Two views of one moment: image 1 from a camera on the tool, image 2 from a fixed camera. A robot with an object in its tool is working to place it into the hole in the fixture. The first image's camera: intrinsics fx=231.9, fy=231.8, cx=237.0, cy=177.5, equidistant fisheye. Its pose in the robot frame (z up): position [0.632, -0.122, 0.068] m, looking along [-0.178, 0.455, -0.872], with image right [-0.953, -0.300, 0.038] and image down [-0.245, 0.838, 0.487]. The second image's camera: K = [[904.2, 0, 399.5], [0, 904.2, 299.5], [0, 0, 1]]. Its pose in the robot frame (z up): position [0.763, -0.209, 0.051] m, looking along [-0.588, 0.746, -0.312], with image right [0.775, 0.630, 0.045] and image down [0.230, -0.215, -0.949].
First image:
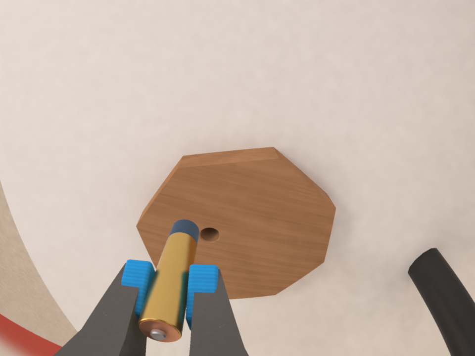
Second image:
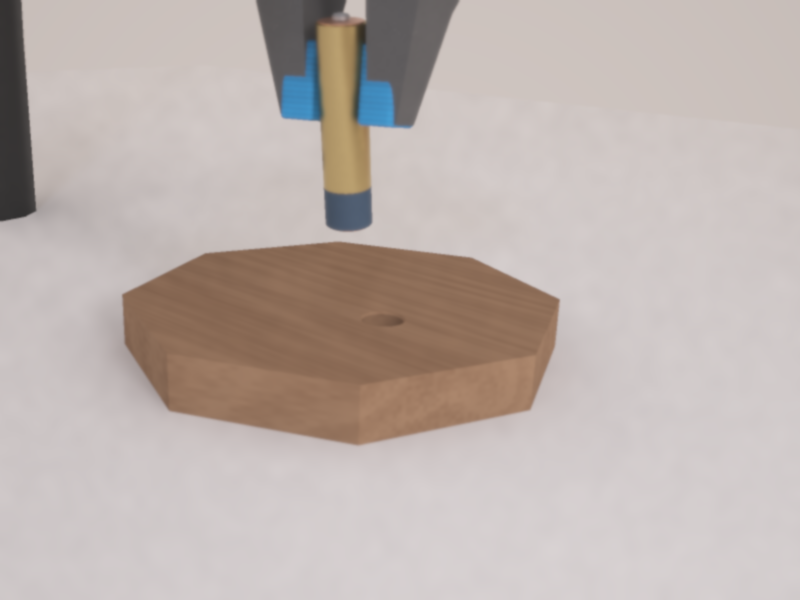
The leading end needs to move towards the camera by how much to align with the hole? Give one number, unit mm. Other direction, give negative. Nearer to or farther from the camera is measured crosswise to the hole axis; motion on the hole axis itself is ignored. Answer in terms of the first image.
-33
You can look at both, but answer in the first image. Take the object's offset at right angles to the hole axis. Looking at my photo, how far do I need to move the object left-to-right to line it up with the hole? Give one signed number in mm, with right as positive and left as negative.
+11 mm
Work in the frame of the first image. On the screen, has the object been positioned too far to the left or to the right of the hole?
It has been positioned too far to the left.
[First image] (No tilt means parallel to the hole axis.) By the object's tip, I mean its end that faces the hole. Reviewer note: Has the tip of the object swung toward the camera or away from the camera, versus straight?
The tip has swung 9° away from the camera.
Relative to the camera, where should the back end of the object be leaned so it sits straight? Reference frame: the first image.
Away from the camera
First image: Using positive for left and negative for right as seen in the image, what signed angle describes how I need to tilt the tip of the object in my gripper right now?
2°
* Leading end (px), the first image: (185, 230)
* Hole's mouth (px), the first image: (209, 235)
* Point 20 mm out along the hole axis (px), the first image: (207, 261)
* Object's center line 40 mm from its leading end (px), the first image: (162, 319)
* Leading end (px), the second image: (349, 223)
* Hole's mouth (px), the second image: (382, 318)
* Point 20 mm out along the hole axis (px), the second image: (385, 247)
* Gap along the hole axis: 34 mm
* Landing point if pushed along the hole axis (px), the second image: (345, 365)
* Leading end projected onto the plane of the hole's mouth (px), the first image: (195, 184)
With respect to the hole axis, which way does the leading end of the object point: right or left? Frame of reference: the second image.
Right
